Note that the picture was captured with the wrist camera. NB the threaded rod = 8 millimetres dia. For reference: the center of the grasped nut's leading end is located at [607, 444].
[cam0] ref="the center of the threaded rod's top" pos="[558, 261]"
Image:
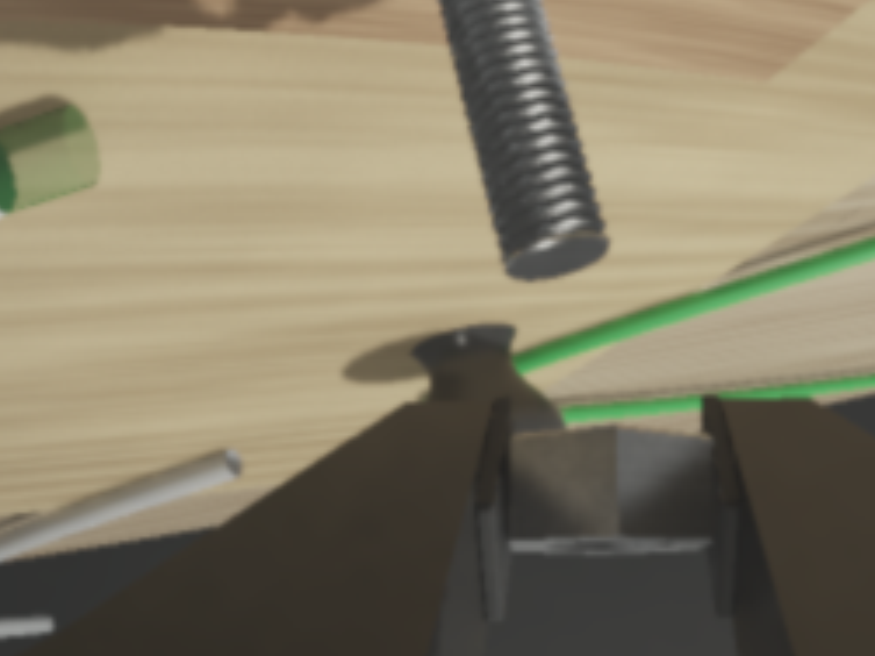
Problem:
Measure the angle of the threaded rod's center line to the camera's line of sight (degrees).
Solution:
71 deg

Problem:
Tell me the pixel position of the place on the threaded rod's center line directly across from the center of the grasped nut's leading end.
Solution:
[606, 443]

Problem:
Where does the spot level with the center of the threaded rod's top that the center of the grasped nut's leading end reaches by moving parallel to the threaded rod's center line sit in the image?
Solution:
[559, 261]

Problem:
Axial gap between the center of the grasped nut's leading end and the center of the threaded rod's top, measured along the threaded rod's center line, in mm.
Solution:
13 mm

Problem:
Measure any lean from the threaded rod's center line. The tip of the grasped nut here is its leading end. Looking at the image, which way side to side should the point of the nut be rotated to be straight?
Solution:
Left

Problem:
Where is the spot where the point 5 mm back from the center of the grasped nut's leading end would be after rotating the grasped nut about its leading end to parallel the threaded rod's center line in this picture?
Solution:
[626, 516]

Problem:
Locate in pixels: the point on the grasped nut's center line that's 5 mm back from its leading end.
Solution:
[608, 518]

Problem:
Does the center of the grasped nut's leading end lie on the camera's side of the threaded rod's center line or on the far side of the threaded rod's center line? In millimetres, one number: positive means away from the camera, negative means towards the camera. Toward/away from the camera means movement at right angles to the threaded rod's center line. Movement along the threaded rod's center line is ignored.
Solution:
0

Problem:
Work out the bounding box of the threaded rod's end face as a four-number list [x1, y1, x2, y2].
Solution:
[504, 238, 611, 283]

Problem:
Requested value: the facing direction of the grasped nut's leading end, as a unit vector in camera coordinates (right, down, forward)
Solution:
[-0.01, -0.96, 0.28]
